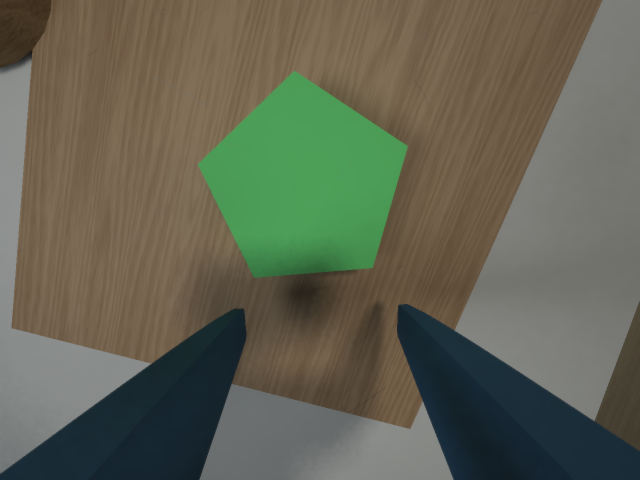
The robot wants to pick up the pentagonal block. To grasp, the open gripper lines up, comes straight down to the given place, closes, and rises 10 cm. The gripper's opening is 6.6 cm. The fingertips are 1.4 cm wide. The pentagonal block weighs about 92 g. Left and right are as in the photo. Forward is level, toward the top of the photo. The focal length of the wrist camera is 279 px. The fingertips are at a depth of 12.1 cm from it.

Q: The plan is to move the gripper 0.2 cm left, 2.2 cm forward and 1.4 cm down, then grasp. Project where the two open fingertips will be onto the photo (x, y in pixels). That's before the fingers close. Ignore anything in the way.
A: [245, 264] and [386, 261]

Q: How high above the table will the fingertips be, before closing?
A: 1.1 cm

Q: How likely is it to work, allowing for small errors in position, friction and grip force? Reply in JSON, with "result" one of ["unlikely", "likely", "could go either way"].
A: {"result": "likely"}

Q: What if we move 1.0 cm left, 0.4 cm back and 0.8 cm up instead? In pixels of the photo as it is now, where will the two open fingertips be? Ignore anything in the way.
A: [217, 341] and [378, 337]

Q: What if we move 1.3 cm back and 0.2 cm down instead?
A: [248, 348] and [394, 344]
